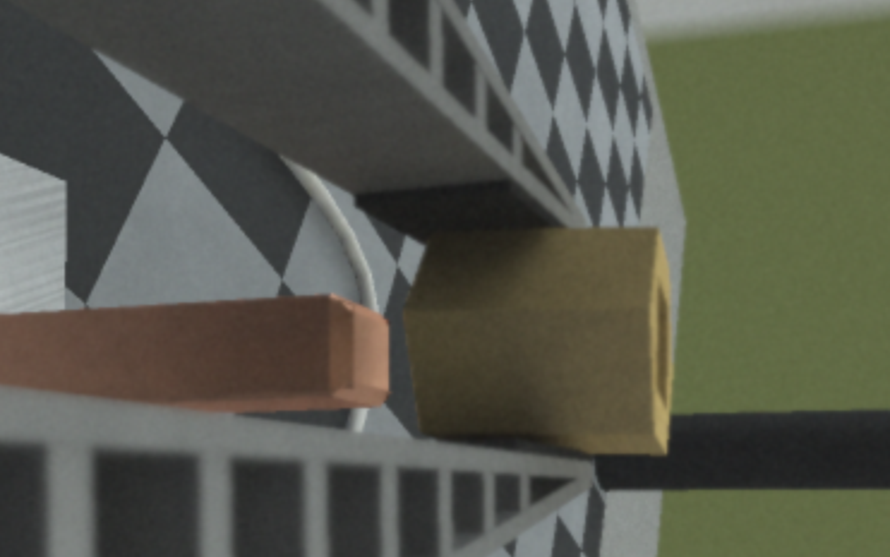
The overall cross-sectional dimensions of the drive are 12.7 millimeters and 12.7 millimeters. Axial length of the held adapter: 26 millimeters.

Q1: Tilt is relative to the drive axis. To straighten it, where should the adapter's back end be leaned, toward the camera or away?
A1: It should be leaned toward the camera.

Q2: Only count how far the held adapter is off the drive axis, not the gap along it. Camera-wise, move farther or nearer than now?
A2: Farther

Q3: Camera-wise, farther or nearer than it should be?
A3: Nearer

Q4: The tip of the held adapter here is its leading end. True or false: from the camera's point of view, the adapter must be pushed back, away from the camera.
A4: True

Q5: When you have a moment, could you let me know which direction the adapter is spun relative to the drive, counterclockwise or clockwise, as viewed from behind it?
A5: Clockwise

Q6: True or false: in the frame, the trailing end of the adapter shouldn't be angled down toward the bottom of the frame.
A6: True

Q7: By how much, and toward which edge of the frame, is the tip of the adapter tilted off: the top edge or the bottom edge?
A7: 2° toward the top edge

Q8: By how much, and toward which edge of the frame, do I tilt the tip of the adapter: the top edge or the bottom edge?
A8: 2° toward the bottom edge
